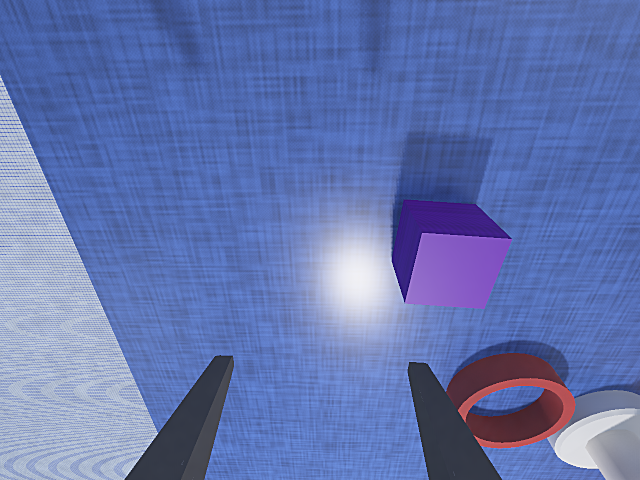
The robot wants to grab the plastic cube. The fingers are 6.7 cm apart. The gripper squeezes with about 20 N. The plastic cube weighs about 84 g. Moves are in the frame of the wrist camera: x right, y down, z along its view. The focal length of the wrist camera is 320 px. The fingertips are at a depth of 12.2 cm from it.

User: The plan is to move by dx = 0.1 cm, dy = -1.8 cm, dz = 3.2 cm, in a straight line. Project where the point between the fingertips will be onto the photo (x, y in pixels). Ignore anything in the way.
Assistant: (322, 301)

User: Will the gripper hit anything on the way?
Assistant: No.

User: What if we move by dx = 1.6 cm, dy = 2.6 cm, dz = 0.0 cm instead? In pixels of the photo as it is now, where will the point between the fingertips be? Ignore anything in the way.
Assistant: (361, 432)

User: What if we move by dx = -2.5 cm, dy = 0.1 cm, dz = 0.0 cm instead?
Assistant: (256, 364)
